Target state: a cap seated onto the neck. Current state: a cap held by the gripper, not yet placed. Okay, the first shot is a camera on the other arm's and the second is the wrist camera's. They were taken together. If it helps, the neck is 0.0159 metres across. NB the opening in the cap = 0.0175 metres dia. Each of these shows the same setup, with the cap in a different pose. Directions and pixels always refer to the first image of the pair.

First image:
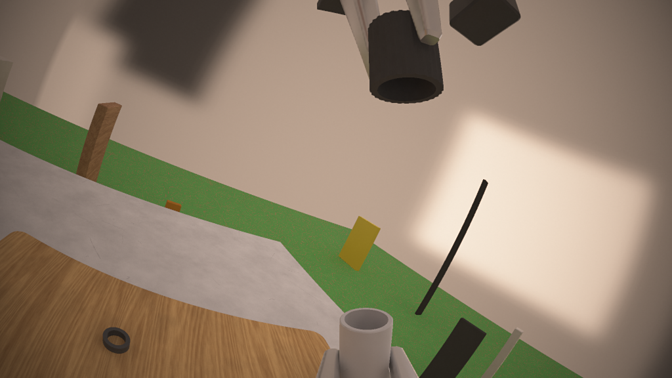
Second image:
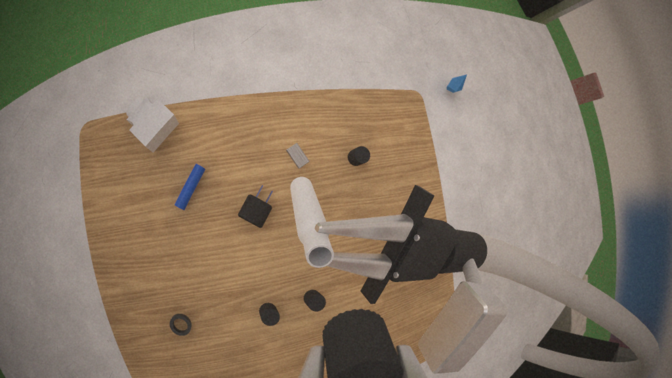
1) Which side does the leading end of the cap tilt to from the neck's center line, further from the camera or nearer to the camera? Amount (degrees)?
6° nearer
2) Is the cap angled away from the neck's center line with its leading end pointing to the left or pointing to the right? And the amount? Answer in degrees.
0°
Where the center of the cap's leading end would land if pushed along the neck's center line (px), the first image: [403, 311]
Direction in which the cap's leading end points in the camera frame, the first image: [-0.02, 1.00, -0.07]

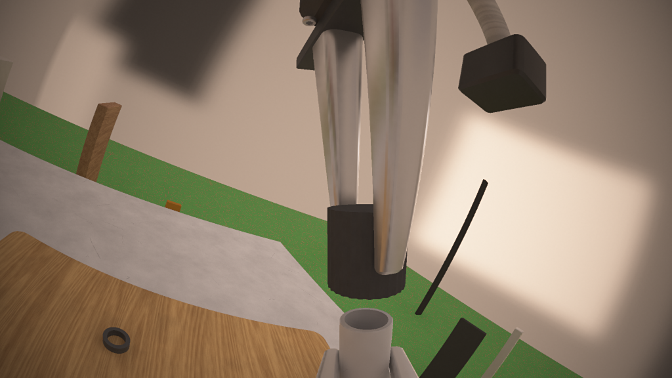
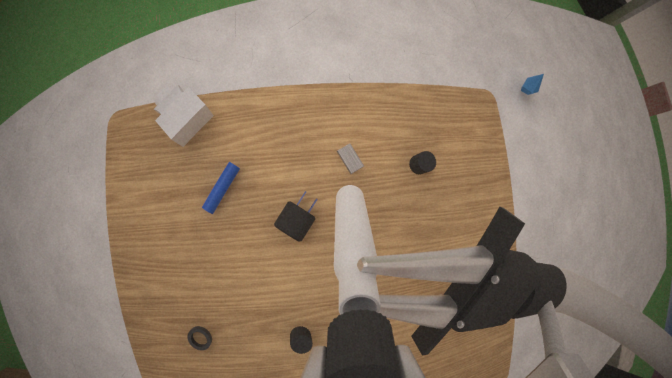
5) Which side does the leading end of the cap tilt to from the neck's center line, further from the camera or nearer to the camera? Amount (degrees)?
0°
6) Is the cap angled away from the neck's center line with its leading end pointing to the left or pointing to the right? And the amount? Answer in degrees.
0°
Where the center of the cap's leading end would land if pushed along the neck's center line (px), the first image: [365, 317]
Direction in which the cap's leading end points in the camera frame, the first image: [0.00, 1.00, 0.03]

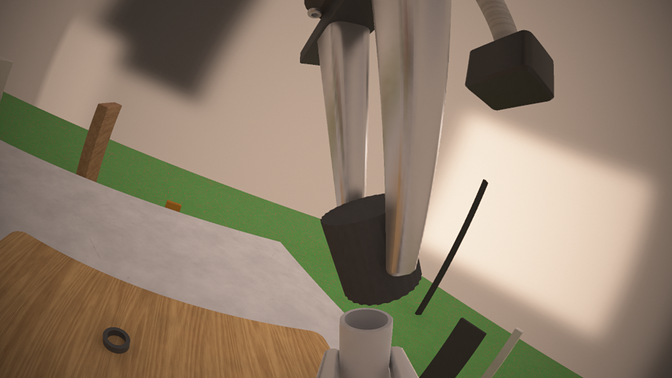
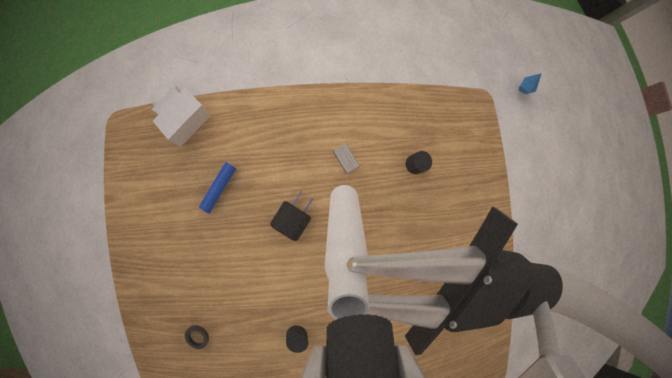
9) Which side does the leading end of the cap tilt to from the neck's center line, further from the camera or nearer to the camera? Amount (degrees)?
10° further
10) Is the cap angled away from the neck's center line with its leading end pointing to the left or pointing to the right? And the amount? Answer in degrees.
15° right
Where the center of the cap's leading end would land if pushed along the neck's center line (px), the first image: [380, 321]
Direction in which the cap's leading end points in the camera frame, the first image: [0.28, 0.94, 0.16]

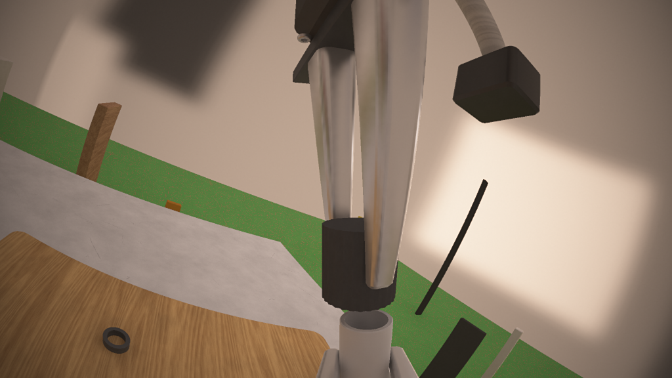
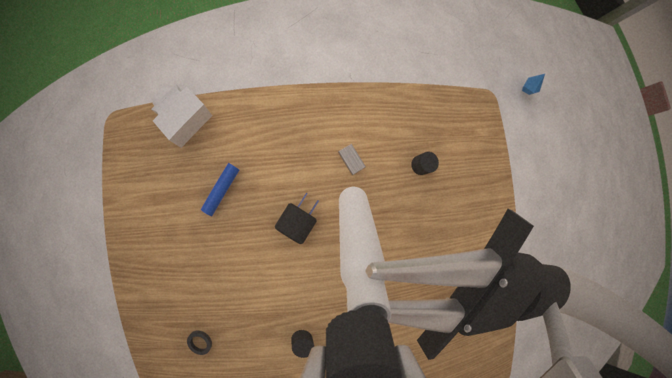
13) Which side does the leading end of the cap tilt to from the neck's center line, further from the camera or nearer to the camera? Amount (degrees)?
2° further
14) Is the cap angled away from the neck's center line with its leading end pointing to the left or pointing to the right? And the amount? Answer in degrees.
1° left
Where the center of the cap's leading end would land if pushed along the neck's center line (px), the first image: [358, 312]
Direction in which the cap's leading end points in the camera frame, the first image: [-0.01, 1.00, 0.06]
